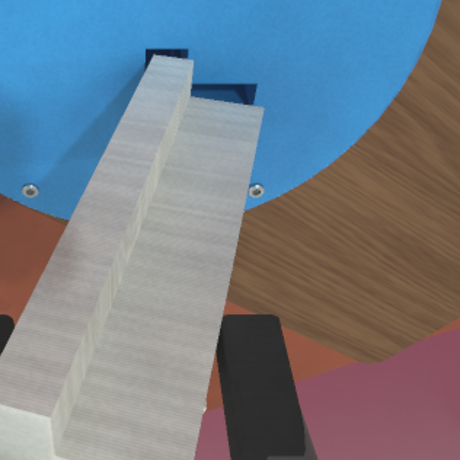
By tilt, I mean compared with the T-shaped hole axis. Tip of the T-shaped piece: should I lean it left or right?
Left.

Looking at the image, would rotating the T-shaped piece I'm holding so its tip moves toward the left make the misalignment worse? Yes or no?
No

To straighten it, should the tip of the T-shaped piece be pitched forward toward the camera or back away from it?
The tip should be pitched forward toward the camera.

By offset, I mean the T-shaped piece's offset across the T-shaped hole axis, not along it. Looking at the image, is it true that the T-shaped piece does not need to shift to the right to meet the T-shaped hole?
Yes

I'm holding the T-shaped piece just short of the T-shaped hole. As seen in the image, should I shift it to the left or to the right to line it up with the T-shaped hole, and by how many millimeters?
To the left, 0.9 mm
